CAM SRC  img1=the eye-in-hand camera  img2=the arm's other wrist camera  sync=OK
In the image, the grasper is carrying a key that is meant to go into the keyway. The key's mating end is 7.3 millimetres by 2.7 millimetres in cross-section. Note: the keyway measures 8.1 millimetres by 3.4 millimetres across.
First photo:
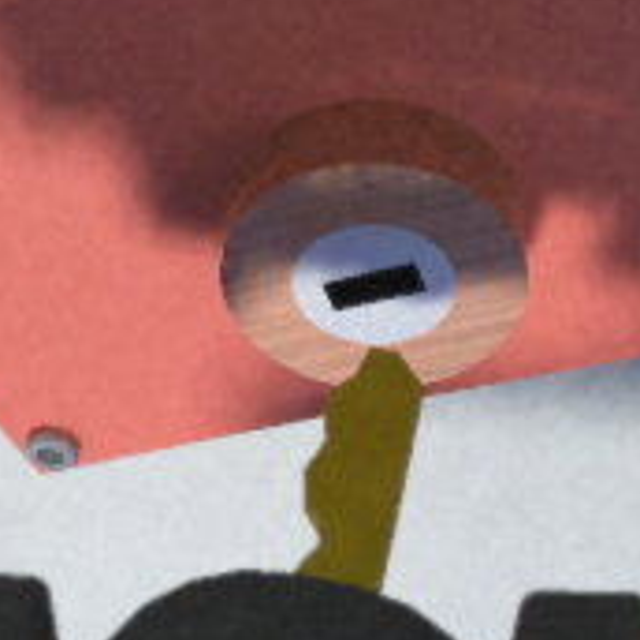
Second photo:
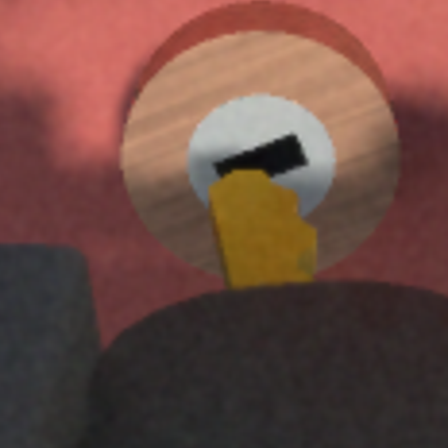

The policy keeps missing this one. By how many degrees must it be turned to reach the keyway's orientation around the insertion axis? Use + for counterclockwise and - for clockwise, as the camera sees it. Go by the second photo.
23°

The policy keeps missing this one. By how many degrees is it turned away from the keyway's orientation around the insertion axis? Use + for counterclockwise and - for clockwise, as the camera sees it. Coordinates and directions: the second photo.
-23°

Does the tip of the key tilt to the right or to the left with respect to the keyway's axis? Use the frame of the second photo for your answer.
left

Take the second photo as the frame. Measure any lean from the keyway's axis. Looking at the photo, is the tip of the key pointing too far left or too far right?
It's pointing too far left.

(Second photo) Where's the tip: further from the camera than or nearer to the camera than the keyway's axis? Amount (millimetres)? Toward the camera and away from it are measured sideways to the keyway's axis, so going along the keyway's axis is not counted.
nearer, 1.3 mm

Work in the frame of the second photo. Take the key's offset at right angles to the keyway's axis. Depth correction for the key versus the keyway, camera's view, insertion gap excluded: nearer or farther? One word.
farther

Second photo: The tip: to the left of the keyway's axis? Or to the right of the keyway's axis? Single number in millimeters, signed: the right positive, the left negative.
-1.0

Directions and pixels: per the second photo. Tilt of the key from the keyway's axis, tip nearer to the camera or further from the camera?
further
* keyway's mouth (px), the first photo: [374, 286]
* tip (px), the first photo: [382, 359]
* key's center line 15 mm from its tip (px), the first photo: [344, 520]
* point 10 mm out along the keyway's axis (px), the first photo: [370, 378]
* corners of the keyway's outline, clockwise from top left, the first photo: [320, 283], [415, 261], [427, 290], [334, 311]
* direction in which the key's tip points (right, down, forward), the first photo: [0.24, -0.83, 0.50]
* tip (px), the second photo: [248, 184]
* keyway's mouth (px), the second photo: [260, 163]
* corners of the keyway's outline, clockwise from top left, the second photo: [212, 163], [295, 131], [309, 163], [227, 194]
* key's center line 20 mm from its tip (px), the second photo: [286, 300]
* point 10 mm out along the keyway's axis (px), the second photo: [258, 216]
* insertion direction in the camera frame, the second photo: [-0.01, -0.46, 0.89]
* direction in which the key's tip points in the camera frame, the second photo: [-0.17, -0.41, 0.90]
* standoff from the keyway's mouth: 6.7 mm
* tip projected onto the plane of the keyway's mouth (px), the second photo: [250, 150]
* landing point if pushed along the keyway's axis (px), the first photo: [384, 299]
